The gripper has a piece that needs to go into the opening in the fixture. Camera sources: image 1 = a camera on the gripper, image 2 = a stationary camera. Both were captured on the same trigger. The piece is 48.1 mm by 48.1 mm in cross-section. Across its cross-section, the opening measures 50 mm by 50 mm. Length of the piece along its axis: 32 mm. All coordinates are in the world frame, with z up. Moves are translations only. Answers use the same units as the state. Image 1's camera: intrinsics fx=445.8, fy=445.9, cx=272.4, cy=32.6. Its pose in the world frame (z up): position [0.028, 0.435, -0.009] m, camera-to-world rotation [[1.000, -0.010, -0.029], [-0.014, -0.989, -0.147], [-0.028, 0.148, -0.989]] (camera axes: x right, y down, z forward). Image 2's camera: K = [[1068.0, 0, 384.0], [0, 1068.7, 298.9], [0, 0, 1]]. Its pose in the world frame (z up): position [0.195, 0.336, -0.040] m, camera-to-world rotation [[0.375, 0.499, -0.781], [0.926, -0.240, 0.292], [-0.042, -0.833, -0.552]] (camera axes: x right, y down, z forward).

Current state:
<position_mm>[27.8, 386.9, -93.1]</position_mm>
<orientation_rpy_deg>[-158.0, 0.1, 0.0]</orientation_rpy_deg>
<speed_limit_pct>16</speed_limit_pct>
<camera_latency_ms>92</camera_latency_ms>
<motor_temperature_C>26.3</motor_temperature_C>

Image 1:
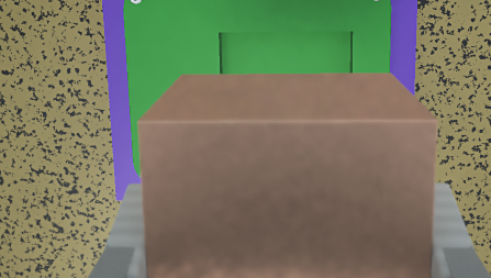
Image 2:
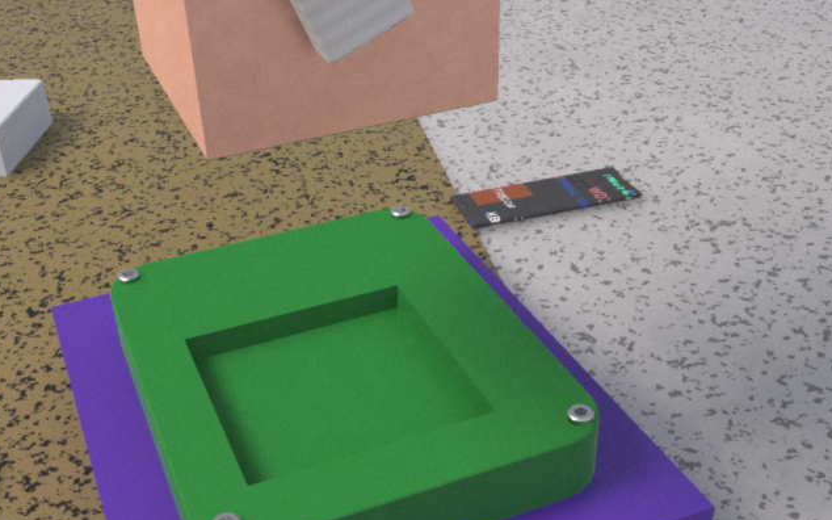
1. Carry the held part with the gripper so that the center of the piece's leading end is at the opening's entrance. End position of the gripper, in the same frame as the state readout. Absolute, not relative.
[27.8, 386.3, -157.0]
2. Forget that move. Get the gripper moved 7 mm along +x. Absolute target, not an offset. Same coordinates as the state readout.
[34.8, 386.9, -93.1]
